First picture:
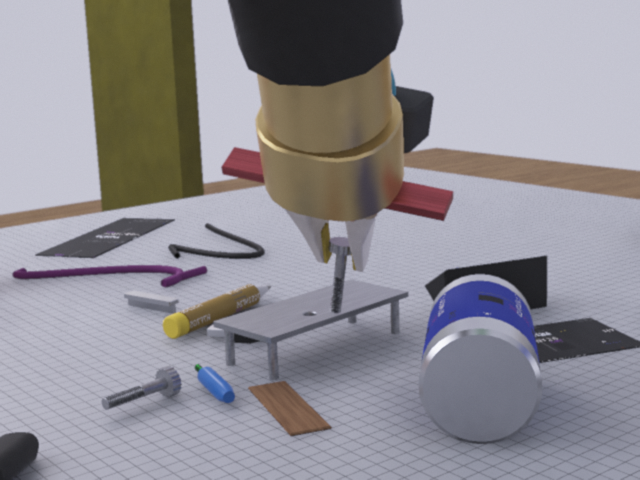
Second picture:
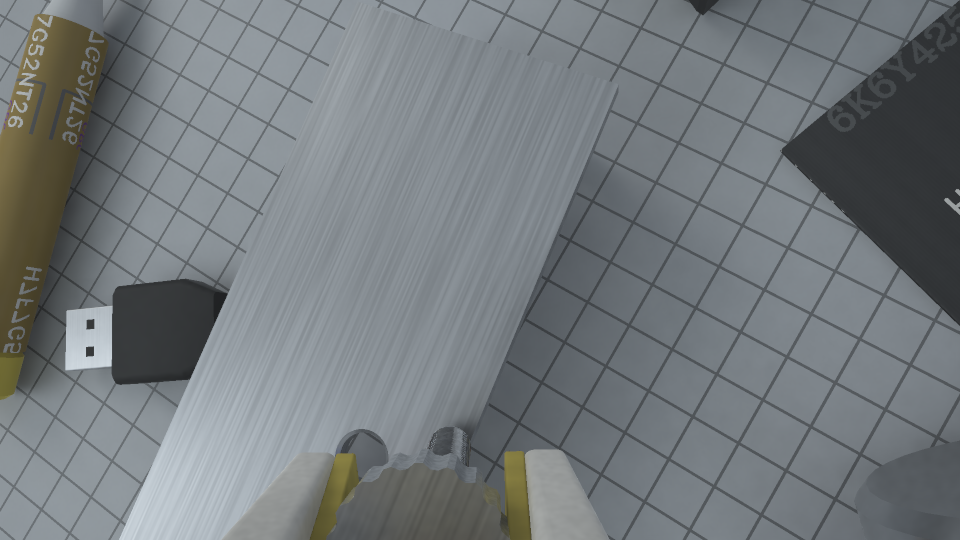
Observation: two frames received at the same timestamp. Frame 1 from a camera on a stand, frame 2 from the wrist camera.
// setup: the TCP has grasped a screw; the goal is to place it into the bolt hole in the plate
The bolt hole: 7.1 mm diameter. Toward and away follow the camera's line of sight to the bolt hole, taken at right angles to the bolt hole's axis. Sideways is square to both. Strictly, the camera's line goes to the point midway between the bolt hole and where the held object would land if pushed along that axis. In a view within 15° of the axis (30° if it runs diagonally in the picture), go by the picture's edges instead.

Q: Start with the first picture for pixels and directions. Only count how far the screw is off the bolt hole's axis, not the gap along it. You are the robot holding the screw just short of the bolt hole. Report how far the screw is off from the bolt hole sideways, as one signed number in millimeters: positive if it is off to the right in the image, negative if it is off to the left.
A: +13.4 mm

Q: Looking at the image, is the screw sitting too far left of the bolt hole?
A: No

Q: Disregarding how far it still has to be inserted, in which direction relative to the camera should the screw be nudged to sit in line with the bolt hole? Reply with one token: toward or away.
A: away

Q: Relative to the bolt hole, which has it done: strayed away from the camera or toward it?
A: toward

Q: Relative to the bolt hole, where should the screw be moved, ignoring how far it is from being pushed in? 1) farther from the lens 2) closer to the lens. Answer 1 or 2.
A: 1

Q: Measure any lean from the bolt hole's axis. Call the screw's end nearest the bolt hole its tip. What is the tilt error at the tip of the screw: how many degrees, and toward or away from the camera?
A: 8° away from the camera

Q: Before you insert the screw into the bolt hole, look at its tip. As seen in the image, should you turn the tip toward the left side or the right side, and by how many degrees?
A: The right side, 8 degrees

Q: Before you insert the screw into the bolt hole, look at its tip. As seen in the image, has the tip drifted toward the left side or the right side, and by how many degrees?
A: The left side, 8 degrees
